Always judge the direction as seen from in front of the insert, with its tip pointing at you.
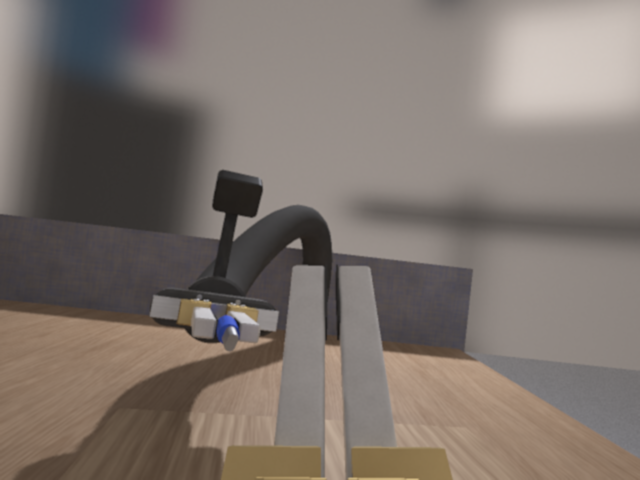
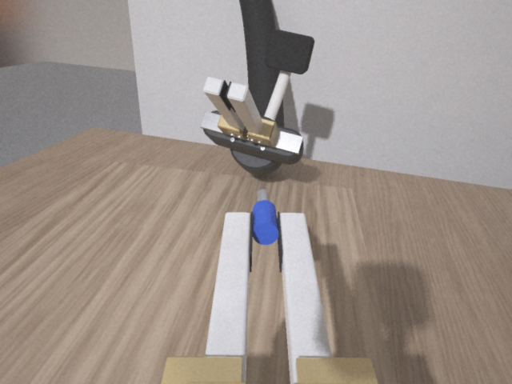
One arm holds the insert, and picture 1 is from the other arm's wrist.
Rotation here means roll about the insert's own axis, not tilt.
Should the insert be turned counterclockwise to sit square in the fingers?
yes

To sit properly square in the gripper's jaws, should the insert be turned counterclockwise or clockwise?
counterclockwise
